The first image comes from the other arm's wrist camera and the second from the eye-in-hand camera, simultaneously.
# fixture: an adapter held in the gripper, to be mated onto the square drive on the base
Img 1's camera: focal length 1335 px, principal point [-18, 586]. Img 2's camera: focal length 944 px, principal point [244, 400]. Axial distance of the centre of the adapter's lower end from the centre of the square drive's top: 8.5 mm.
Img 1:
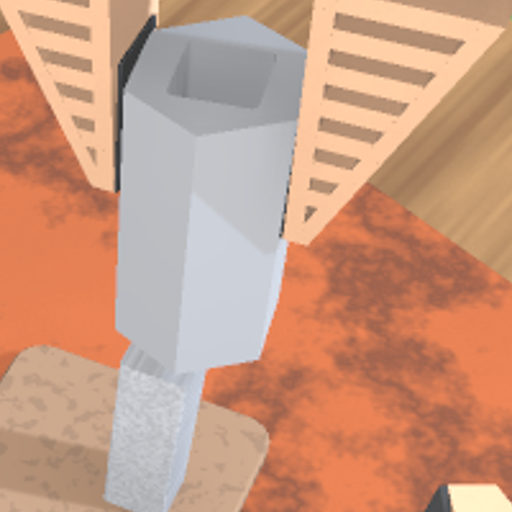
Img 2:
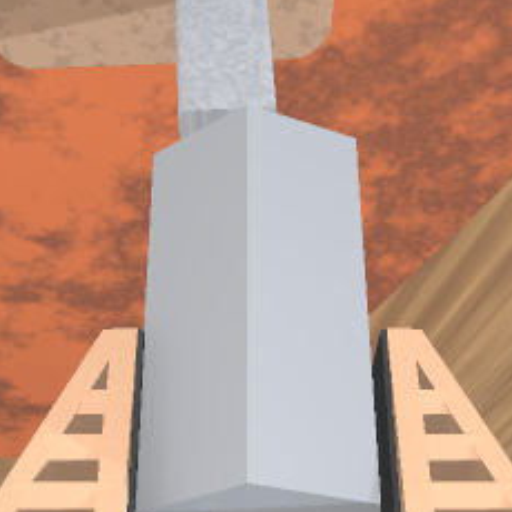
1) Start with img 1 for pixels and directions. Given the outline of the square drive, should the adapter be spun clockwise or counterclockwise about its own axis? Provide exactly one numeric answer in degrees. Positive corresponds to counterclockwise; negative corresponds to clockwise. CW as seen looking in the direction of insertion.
-7

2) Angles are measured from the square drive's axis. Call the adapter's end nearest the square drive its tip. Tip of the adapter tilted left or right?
Right

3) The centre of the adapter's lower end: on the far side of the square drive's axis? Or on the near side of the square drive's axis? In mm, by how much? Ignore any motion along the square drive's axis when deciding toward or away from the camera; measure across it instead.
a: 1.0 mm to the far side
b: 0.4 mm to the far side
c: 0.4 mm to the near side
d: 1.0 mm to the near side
a
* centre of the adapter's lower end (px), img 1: [196, 316]
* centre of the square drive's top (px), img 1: [166, 351]
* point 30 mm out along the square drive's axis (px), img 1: [188, 217]
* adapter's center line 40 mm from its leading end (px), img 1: [218, 115]
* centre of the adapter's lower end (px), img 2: [259, 182]
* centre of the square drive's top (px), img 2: [228, 143]
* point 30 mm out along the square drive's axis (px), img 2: [239, 334]
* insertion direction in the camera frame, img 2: [-0.05, -0.88, 0.46]
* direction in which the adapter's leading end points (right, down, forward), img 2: [0.00, -0.89, 0.45]
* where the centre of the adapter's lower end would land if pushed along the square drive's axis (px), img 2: [255, 132]
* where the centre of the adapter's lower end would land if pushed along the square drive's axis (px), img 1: [190, 351]
